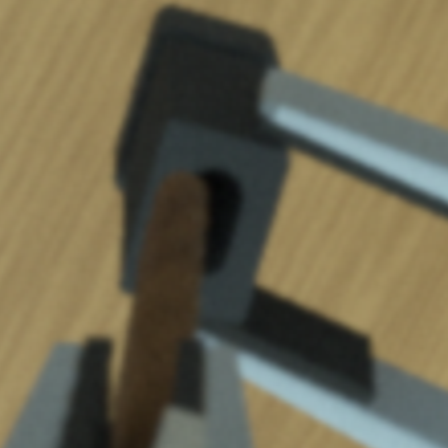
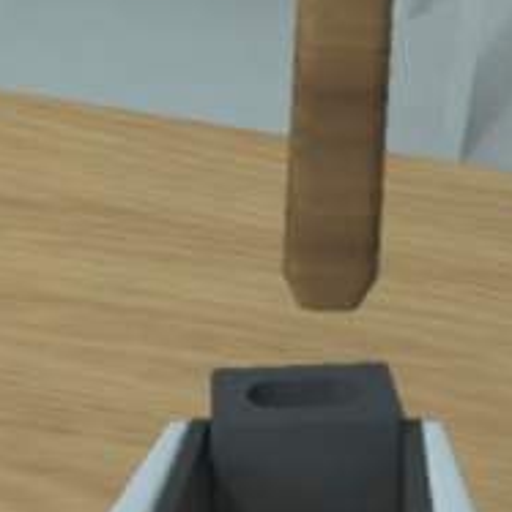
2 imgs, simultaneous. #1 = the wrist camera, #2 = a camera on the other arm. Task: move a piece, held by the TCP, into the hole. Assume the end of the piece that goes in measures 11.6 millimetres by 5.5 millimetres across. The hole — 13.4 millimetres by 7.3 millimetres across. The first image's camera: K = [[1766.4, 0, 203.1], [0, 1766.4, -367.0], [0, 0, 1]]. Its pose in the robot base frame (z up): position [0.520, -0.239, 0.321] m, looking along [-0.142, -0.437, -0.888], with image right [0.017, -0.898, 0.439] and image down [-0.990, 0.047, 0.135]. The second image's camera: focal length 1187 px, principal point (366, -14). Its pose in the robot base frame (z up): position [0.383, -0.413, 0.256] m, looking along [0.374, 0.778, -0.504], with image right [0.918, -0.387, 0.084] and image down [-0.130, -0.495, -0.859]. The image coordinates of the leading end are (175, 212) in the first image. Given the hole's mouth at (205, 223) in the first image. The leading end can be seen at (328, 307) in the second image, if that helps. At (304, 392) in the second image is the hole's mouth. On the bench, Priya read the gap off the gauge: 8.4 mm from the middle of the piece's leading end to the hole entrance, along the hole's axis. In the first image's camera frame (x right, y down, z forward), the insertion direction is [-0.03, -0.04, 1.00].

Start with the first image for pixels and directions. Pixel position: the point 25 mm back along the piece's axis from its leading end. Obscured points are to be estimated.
(165, 288)
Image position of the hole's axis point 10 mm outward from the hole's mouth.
(208, 256)
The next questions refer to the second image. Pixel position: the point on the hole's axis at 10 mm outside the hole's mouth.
(304, 309)
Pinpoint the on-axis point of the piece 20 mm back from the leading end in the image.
(337, 141)
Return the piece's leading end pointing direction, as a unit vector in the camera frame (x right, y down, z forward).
[-0.05, 1.00, 0.02]
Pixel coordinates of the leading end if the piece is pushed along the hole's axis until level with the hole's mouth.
(328, 374)
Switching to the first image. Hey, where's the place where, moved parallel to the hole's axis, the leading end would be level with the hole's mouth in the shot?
(174, 186)
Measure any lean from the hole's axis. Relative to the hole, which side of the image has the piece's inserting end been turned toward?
Right
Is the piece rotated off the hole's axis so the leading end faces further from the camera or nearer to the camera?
Further
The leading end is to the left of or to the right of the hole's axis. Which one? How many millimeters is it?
3.4 mm left
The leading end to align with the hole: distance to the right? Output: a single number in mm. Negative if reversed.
+3.4
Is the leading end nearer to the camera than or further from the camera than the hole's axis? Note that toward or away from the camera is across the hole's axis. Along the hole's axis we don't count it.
Nearer
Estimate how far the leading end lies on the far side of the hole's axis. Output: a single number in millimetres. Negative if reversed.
-4.6
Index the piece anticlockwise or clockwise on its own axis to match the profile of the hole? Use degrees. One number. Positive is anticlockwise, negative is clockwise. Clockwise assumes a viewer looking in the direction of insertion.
-1
